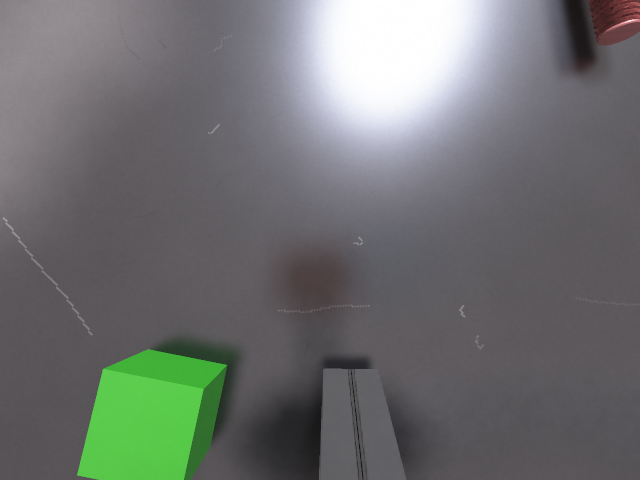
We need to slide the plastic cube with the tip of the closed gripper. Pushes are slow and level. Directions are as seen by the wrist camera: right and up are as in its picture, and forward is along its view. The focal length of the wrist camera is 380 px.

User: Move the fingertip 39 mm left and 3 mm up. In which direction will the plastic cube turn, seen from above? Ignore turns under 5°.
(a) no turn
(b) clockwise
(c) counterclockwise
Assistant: c
